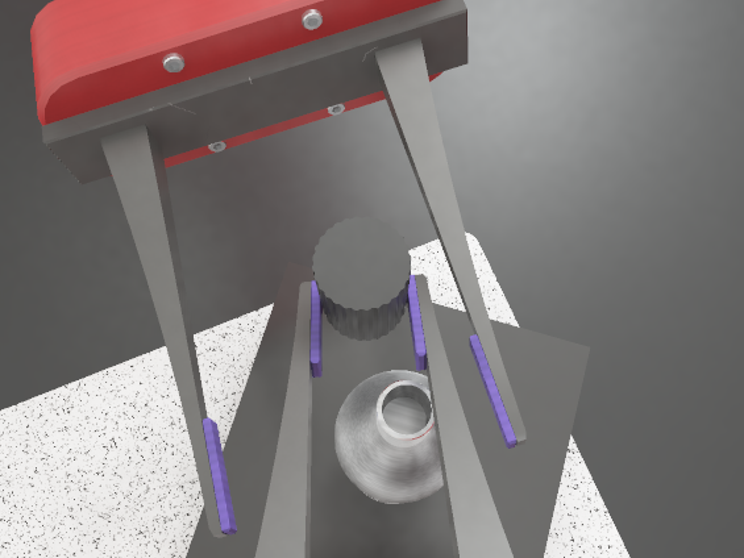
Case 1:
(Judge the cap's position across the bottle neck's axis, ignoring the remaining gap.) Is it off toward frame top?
Yes
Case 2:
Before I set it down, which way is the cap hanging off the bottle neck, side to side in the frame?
Left
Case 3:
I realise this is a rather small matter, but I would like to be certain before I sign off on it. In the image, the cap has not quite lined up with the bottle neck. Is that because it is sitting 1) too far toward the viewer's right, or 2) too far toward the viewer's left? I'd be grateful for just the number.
2
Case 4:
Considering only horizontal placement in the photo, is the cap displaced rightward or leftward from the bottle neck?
It's displaced leftward.
